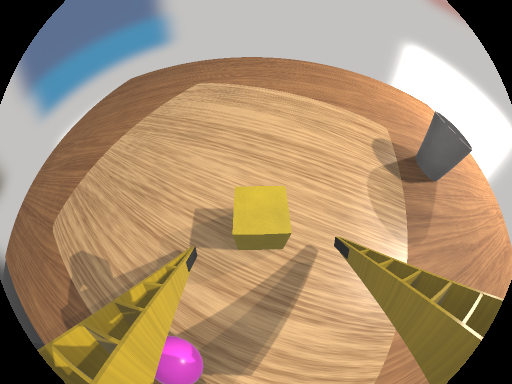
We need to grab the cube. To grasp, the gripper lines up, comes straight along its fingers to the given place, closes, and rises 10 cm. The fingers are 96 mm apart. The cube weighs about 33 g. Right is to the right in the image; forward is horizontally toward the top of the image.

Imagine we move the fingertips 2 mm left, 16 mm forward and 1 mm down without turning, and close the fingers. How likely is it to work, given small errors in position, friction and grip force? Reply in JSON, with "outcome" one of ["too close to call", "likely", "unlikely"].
{"outcome": "likely"}
